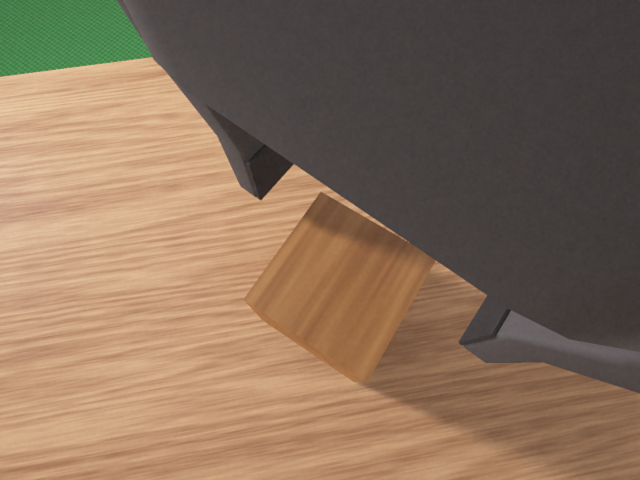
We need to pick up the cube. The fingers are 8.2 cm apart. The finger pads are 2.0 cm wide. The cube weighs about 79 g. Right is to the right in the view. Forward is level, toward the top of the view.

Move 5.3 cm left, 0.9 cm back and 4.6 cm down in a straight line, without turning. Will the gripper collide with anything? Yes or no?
Yes
